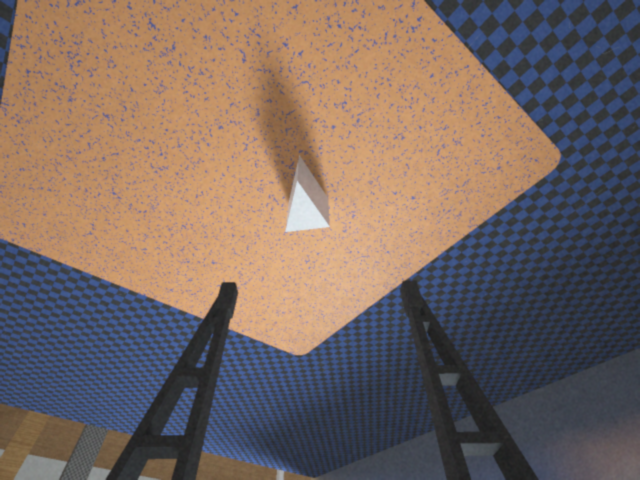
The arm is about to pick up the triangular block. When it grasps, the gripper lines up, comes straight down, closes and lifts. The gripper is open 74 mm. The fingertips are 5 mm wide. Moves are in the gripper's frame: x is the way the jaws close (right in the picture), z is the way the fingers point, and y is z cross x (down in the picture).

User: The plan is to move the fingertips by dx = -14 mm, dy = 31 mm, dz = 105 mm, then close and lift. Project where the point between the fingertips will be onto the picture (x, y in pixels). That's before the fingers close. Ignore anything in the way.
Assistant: [299, 209]

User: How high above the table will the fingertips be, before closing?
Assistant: 45 mm

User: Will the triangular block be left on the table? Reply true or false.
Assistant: true
